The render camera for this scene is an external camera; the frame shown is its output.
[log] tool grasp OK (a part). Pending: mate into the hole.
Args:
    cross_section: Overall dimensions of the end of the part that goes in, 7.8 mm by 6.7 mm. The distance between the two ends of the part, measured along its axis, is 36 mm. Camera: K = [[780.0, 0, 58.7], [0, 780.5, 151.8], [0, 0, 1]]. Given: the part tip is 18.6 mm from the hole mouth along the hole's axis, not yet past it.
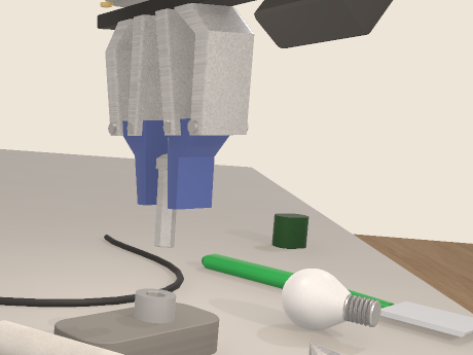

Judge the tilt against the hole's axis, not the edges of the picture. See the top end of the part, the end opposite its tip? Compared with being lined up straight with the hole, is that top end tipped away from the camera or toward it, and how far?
Away from the camera, 7 degrees.
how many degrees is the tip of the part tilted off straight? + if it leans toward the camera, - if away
+7°
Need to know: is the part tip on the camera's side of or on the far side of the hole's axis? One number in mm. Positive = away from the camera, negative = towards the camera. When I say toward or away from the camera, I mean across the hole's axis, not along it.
1
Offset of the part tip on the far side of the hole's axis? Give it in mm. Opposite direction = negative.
1
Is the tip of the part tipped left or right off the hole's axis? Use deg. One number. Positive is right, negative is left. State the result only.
1
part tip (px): [164, 246]
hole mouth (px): [155, 293]
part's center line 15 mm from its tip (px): [166, 208]
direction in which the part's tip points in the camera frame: [-0.06, 1.00, -0.04]
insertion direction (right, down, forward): [-0.06, 0.99, 0.08]
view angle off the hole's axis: 76°
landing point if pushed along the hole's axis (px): [160, 293]
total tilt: 7°
